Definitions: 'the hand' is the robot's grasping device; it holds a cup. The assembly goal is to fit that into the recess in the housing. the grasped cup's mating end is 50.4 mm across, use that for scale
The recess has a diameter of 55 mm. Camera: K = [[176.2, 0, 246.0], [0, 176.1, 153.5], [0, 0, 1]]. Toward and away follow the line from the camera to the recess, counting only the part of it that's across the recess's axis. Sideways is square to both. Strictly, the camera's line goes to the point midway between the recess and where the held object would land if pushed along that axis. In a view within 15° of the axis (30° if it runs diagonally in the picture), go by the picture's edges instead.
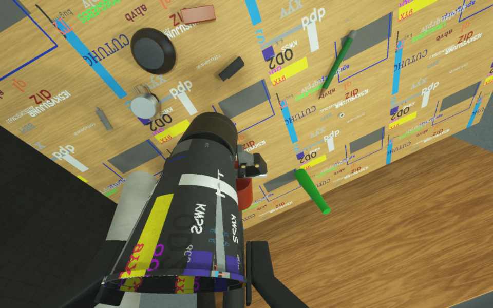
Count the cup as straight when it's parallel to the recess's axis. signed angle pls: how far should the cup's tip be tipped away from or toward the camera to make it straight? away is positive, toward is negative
+13°

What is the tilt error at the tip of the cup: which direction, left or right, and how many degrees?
Left, 7°

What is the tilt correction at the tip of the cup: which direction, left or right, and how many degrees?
Right, 7°

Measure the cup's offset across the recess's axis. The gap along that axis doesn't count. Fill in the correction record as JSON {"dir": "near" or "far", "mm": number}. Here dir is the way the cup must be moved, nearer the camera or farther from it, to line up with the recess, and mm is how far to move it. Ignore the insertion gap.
{"dir": "far", "mm": 13.9}
